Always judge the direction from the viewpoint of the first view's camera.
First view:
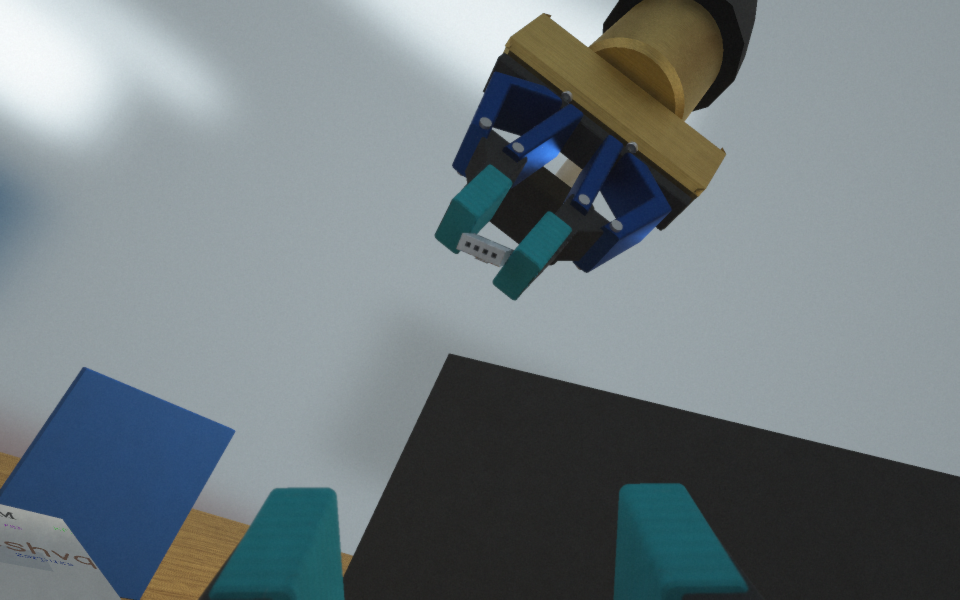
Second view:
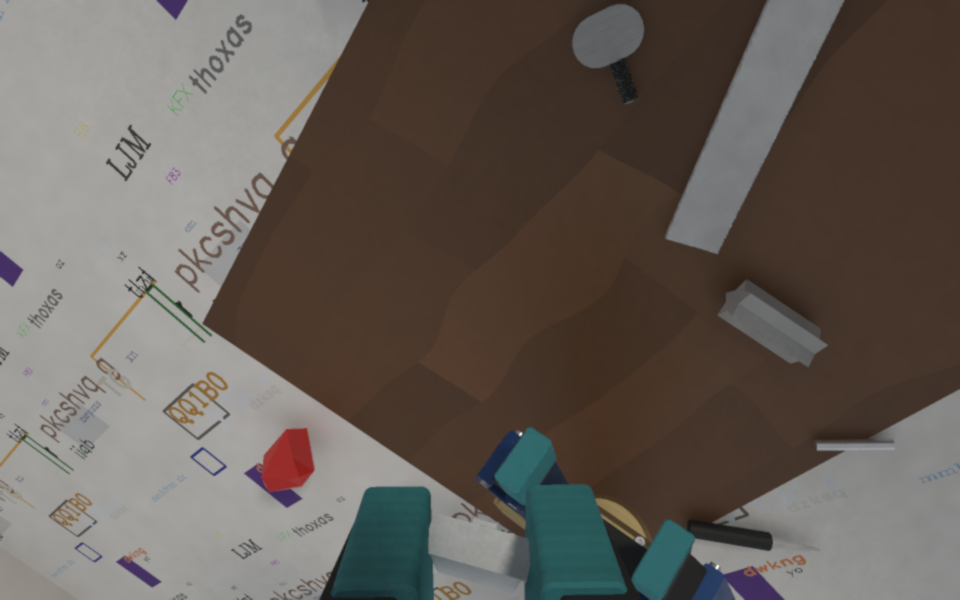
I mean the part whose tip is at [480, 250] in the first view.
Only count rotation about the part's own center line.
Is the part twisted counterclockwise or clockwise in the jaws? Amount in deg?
Counterclockwise, 15°
